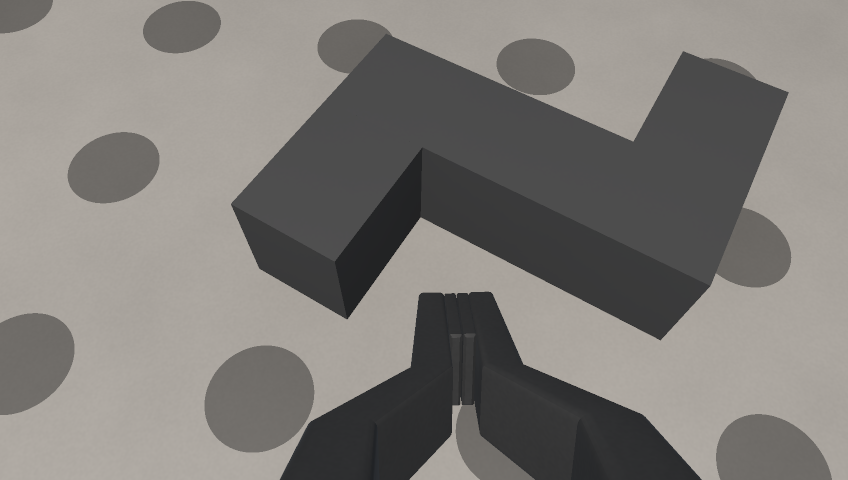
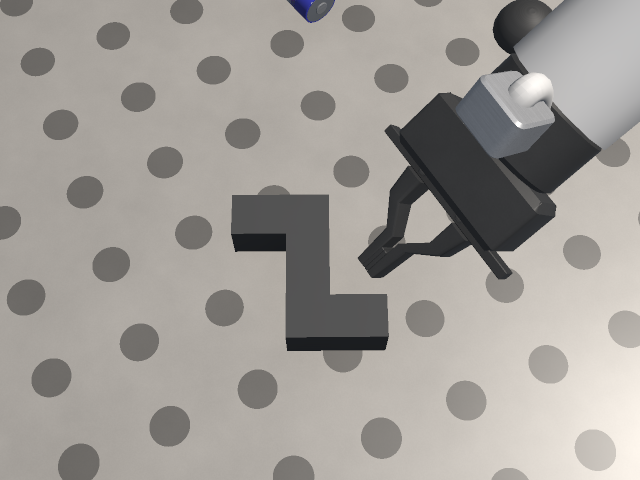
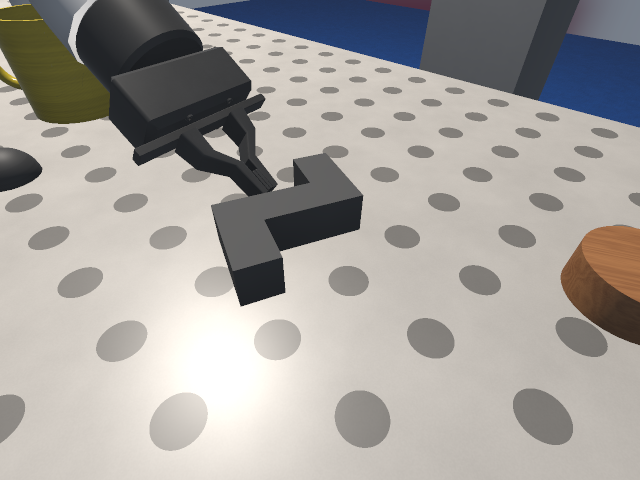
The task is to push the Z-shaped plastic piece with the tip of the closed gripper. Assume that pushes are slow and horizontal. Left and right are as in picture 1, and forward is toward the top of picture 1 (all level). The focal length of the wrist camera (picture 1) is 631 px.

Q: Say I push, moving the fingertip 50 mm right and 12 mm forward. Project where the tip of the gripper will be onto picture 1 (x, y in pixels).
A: (679, 276)

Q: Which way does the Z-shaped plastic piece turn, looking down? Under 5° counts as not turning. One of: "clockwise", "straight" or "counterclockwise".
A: counterclockwise

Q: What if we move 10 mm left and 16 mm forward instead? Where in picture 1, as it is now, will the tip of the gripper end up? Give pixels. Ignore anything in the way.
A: (408, 259)

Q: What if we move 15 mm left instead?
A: (384, 324)
